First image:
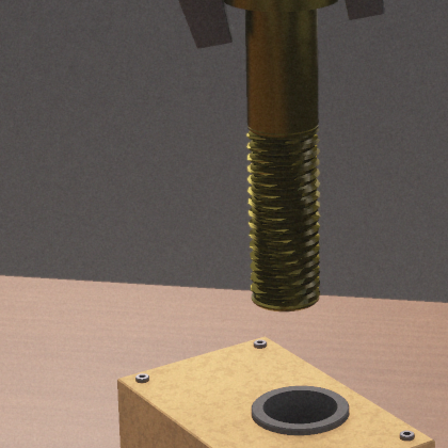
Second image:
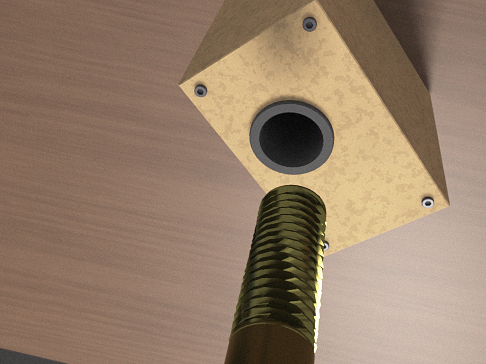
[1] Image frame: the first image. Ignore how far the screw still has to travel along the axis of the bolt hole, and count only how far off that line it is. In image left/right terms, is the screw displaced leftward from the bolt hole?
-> Yes

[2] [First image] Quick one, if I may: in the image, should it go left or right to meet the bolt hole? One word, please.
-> right

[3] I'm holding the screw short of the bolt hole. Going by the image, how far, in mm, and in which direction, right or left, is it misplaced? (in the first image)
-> 4 mm, left

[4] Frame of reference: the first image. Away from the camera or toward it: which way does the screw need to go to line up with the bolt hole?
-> toward

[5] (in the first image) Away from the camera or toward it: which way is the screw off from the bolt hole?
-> away
